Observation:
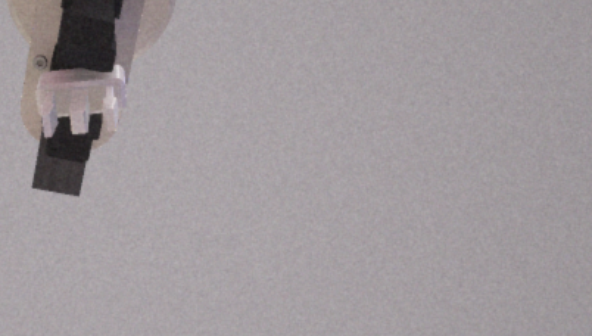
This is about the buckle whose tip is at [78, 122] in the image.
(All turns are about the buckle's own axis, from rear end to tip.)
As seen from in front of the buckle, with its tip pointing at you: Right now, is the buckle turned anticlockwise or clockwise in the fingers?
anticlockwise
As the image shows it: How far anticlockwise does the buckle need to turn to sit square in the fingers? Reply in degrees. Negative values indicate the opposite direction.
-17
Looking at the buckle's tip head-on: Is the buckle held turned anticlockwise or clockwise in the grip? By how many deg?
anticlockwise, 17°
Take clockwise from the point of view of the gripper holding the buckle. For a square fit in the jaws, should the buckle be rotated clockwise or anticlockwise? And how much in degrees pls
anticlockwise, 17°
